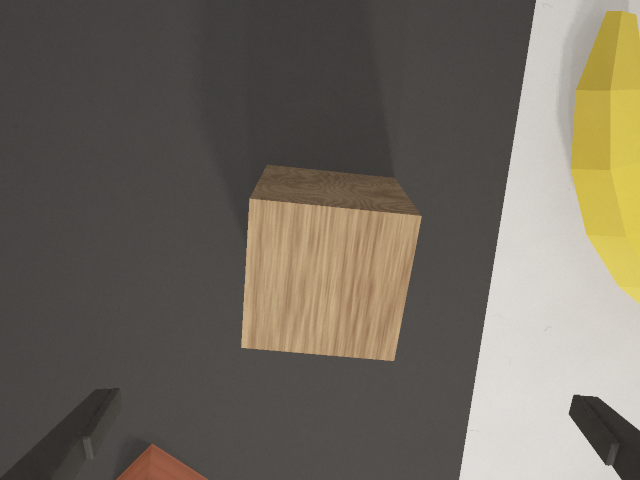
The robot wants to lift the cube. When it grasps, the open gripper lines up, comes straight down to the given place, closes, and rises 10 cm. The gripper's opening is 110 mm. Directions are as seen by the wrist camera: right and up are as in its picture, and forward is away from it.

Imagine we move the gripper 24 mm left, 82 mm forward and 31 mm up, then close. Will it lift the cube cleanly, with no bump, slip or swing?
Yes
